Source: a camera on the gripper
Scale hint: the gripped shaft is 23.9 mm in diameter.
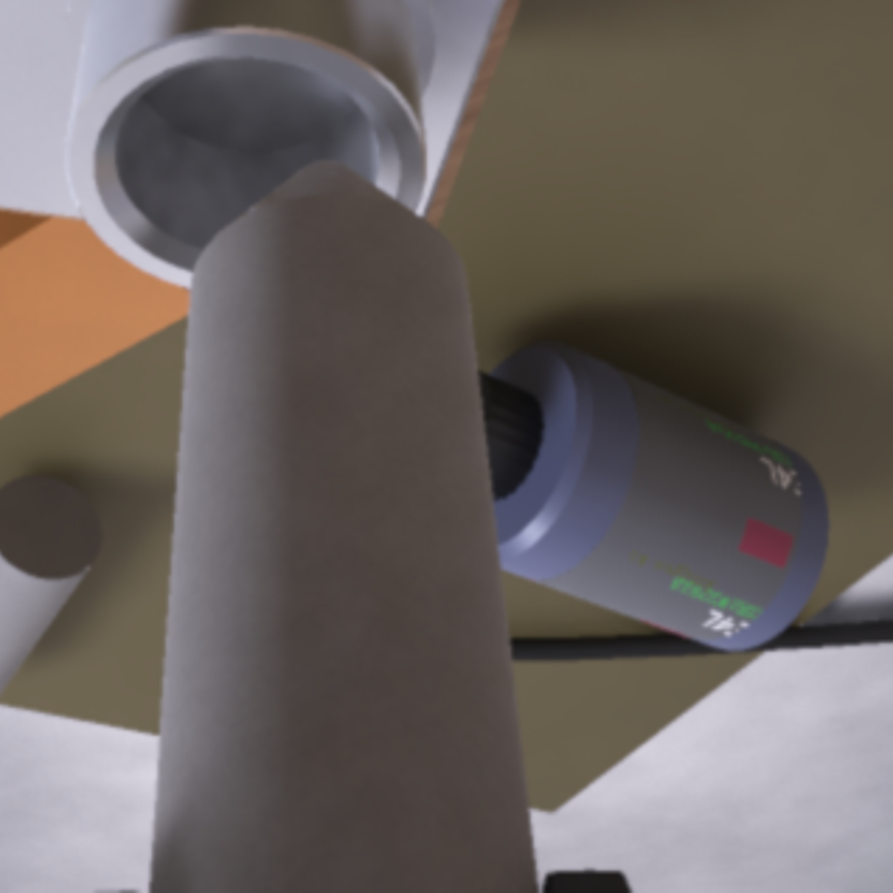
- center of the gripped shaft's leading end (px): (326,183)
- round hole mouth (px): (247,175)
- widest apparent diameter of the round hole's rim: 267 px
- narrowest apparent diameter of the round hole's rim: 197 px
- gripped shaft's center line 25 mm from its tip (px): (331,391)
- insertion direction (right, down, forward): [-0.05, -0.69, 0.72]
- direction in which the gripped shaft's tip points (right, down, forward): [-0.05, -0.69, 0.72]
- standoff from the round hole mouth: 1.8 mm
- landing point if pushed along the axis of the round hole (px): (326,170)
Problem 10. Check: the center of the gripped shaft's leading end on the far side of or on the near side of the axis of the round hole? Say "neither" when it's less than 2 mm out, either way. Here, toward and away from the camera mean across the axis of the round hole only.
neither
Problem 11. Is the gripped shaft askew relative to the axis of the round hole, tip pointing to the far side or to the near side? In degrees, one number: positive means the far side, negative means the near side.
0
